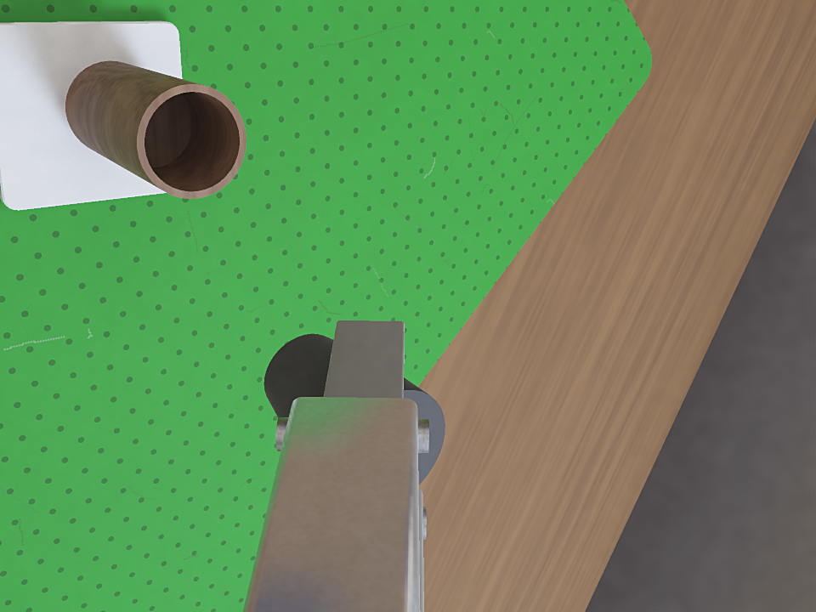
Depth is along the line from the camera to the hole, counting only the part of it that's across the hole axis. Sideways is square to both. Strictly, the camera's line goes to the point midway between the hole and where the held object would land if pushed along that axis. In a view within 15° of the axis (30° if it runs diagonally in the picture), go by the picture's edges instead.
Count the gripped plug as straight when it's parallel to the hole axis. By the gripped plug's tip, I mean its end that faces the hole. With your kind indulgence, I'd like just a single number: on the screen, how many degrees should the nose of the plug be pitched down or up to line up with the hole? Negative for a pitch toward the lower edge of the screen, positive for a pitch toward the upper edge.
-3.9°
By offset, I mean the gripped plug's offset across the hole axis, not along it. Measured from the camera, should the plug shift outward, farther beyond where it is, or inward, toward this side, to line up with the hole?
Inward
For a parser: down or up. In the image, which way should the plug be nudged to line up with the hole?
up
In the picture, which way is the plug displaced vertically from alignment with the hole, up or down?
Down
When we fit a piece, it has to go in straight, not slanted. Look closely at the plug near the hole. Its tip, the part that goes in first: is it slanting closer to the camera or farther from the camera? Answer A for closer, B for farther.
A
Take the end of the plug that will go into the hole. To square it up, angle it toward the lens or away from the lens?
Away from the lens
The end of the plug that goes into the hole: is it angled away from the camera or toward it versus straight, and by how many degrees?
Toward the camera, 3.7°
